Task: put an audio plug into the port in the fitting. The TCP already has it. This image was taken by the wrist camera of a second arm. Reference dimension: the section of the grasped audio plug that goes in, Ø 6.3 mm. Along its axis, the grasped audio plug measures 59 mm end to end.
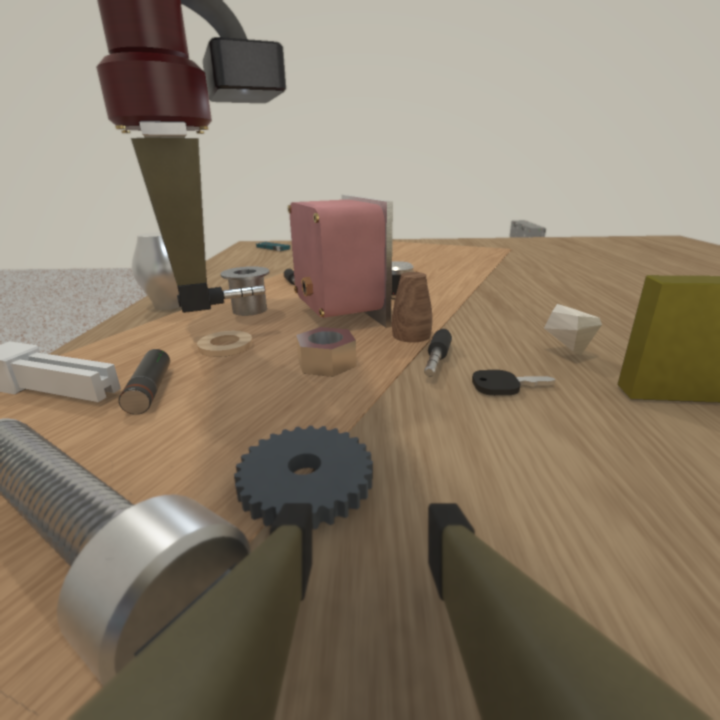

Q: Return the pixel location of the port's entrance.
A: (304, 287)
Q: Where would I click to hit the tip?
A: (264, 289)
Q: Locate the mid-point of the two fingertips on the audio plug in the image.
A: (196, 305)
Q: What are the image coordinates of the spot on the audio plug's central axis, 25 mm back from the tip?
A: (229, 294)
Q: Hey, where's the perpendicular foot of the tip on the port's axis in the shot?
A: (267, 291)
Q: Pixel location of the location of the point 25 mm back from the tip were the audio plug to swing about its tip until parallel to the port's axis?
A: (229, 293)
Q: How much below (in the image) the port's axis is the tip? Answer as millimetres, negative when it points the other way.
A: -1.7
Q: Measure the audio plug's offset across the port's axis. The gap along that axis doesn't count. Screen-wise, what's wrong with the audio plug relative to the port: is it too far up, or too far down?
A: It's too far up on the screen.
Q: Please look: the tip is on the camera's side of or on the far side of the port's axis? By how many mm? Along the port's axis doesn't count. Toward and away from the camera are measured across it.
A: Hard to tell from this view: somewhere between 6.0 mm to the far side and 18.0 mm to the far side. I'd look again from closer, or from another side.
